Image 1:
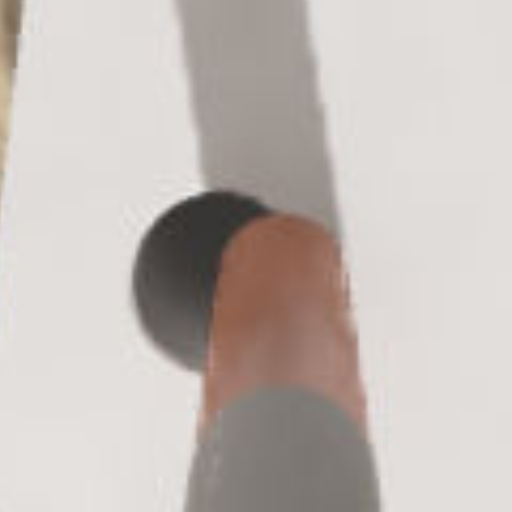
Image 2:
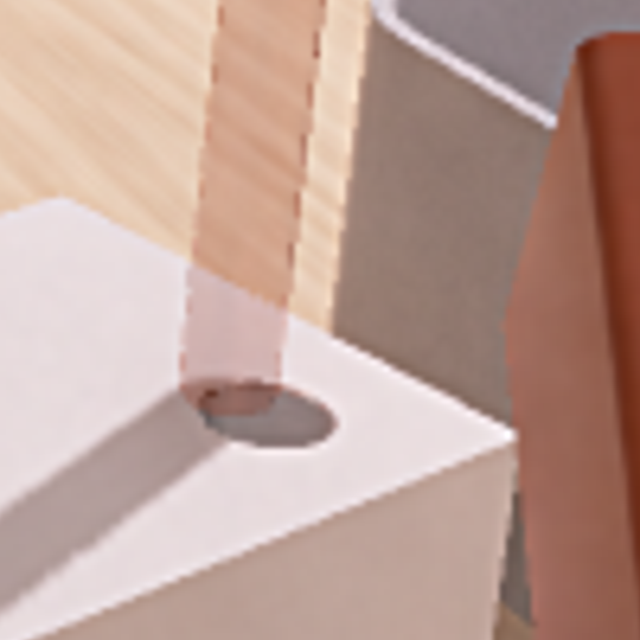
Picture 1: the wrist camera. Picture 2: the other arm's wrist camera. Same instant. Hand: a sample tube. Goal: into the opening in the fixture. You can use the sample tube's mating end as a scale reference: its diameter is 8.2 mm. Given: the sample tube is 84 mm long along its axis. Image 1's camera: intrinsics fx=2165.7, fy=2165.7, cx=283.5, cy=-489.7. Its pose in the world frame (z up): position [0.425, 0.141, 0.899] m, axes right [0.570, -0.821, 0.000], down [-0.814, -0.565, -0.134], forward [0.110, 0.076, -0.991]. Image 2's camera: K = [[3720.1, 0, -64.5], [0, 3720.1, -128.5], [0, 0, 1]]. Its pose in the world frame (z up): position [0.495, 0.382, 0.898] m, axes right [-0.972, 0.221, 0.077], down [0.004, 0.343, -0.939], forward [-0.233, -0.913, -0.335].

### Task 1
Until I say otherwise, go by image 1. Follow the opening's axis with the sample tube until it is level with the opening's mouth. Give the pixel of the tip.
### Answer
(283, 277)
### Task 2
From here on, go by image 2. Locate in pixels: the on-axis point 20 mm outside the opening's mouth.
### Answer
(294, 190)
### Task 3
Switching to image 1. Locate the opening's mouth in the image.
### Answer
(217, 280)
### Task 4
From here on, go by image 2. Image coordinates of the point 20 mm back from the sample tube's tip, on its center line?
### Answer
(252, 172)
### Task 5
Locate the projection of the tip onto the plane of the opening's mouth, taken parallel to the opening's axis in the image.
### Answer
(226, 397)
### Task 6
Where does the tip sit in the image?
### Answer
(226, 395)
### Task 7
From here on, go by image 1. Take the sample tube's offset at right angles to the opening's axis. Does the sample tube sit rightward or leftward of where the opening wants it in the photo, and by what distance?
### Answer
Rightward, 4.1 mm
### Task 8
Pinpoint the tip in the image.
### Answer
(283, 277)
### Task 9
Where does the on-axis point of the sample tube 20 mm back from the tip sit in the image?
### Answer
(283, 359)
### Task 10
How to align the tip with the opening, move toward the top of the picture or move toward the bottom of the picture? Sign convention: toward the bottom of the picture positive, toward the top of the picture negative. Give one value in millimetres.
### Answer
0.2
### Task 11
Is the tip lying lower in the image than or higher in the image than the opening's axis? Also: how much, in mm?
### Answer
0.2 mm higher
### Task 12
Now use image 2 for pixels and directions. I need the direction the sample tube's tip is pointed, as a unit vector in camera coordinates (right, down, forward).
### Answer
[-0.08, 0.94, 0.33]
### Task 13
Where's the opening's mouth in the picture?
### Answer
(267, 415)
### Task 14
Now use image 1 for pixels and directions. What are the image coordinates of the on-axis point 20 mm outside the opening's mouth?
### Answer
(206, 362)
